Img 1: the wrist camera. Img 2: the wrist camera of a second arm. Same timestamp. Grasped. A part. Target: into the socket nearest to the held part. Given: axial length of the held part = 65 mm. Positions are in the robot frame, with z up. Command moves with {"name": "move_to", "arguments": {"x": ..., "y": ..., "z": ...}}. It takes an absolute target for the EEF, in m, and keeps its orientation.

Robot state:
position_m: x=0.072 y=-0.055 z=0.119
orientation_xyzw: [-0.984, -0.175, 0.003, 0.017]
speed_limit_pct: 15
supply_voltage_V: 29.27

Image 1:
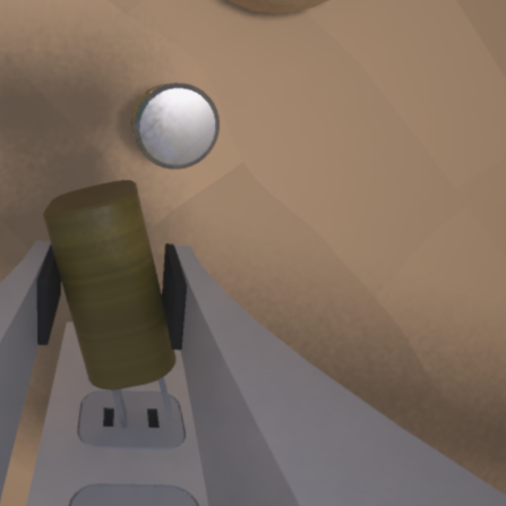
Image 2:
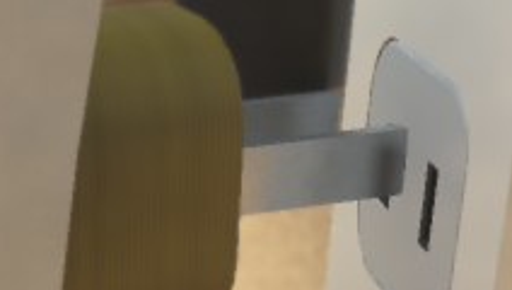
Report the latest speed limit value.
15%

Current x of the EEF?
0.072 m
